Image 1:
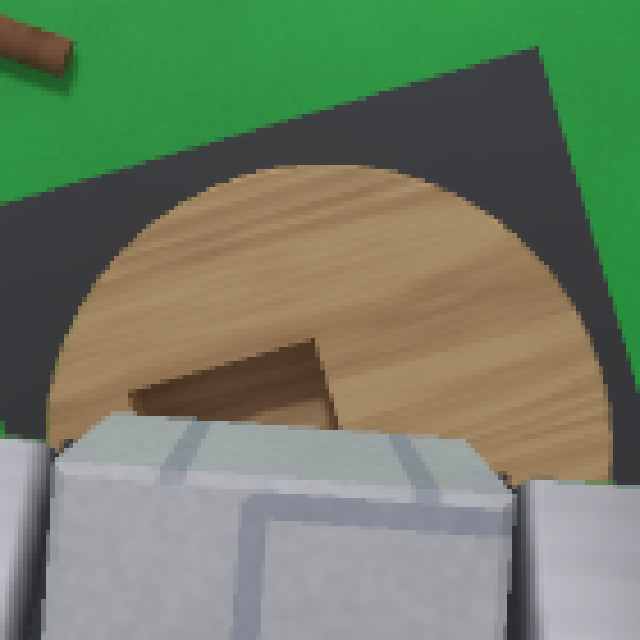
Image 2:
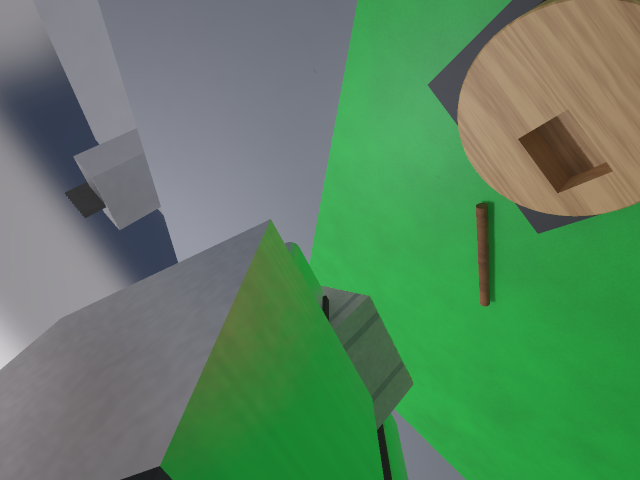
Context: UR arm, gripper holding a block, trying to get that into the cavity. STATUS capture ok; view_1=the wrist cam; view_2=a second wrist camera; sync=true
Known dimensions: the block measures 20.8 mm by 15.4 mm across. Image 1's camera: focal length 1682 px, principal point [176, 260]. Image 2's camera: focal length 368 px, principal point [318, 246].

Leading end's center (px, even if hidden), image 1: [278, 554]
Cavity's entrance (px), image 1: [240, 435]
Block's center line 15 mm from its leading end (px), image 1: [273, 606]
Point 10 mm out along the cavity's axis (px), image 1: [237, 446]
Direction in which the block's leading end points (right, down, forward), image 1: [0.07, 0.00, 1.00]
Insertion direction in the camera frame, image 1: [0.07, -0.01, 1.00]
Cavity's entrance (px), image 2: [562, 154]
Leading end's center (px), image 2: [365, 330]
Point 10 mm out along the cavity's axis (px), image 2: [548, 169]
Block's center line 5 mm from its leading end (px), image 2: [348, 348]
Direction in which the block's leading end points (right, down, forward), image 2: [0.70, -0.56, 0.45]
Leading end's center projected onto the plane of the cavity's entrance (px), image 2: [548, 140]
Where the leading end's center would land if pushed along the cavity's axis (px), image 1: [288, 412]
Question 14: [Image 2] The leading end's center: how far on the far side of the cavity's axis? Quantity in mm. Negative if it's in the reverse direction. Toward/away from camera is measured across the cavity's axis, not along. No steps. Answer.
-1.1
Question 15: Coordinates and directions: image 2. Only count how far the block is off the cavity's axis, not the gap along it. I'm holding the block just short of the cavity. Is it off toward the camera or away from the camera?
It's off toward the camera.
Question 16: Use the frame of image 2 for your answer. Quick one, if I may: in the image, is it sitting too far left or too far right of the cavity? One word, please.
left
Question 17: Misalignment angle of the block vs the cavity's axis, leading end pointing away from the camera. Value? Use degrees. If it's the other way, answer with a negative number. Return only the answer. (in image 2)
0
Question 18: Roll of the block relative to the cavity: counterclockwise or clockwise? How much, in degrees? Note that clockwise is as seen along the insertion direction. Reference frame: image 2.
20 deg clockwise
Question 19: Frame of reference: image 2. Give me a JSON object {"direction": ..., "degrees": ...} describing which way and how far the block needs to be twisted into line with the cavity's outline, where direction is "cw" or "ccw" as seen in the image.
{"direction": "ccw", "degrees": 20}
